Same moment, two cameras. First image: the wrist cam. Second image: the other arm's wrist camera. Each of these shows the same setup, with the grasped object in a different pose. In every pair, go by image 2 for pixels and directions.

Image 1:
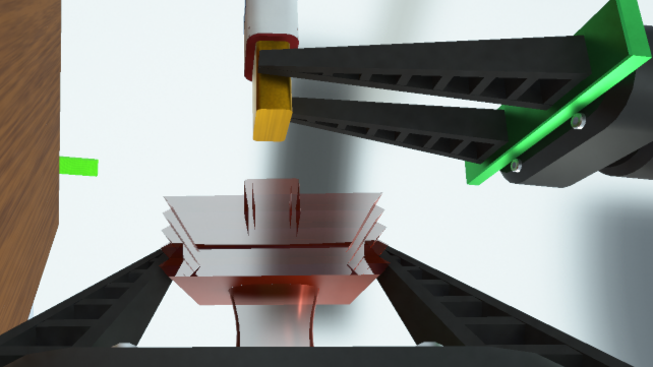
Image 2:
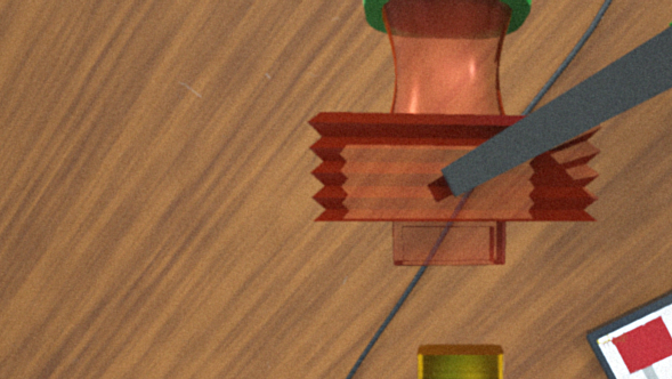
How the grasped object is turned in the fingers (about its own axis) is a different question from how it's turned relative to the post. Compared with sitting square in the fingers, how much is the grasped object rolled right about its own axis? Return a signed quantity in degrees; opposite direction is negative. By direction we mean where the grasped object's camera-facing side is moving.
0

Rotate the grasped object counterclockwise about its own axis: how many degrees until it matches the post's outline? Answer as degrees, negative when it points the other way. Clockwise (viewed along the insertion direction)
-6

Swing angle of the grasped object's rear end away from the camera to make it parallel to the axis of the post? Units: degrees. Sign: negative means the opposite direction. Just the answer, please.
0

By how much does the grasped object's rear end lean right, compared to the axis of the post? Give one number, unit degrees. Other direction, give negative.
0

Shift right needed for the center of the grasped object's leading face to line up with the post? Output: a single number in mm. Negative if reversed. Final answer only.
3.3

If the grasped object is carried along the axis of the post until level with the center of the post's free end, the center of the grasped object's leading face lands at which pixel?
[448, 349]

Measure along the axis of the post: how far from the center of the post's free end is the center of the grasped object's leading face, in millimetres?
23.0 mm

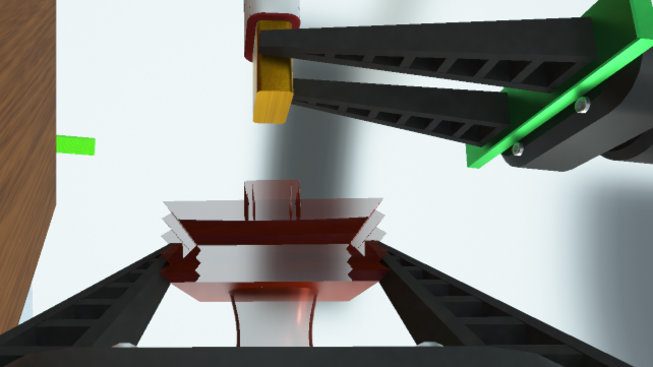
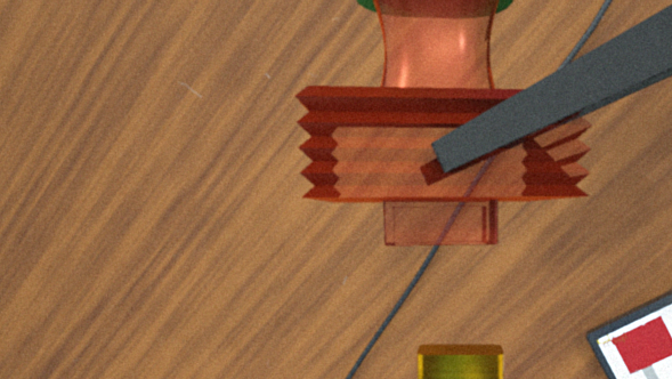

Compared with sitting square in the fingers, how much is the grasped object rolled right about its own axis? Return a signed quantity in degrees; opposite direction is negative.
0

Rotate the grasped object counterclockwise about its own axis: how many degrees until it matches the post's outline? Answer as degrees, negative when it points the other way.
-6

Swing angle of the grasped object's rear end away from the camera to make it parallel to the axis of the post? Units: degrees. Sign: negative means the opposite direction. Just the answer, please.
0

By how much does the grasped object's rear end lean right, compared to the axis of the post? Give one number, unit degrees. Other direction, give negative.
0

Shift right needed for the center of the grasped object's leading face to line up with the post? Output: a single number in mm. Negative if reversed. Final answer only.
5.3

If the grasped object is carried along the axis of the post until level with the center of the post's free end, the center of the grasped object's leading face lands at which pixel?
[440, 349]

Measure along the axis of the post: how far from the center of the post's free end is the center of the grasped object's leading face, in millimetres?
27.9 mm
